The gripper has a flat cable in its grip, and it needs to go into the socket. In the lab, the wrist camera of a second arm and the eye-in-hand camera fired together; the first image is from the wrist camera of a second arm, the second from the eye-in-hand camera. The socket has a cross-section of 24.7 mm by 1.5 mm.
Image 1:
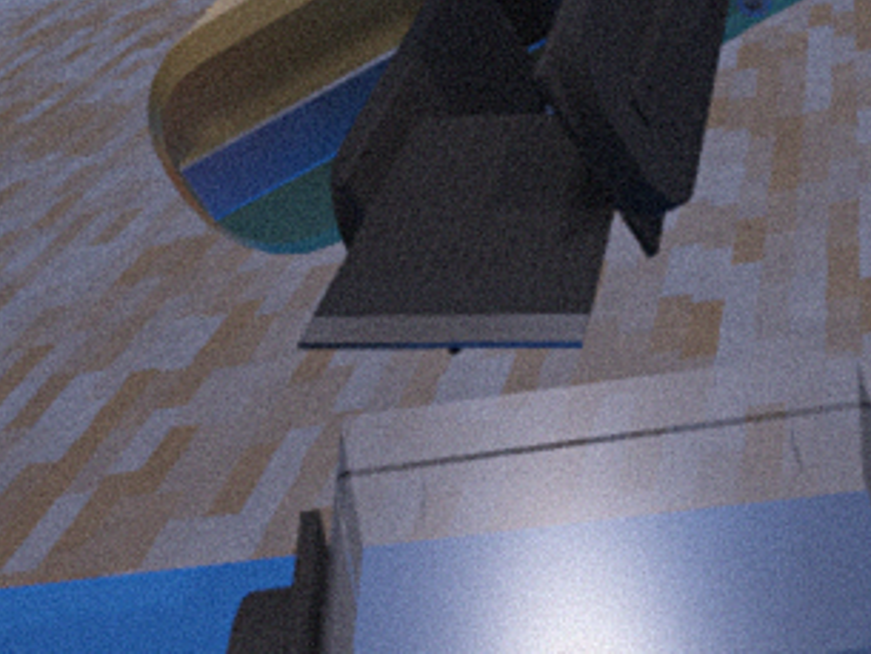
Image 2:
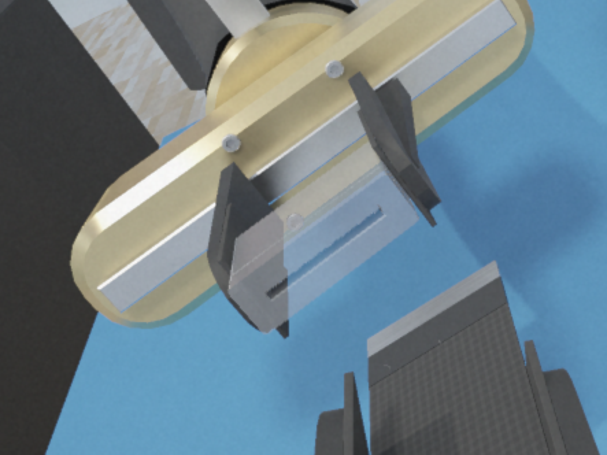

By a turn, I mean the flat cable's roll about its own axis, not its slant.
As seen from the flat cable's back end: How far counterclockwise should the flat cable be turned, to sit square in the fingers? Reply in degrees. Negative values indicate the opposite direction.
-26.8
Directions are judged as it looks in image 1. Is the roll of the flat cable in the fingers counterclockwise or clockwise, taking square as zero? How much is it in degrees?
26.8° clockwise
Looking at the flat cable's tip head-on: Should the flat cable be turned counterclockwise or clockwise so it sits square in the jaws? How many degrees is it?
26.8° counterclockwise
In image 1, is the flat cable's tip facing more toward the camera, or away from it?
toward
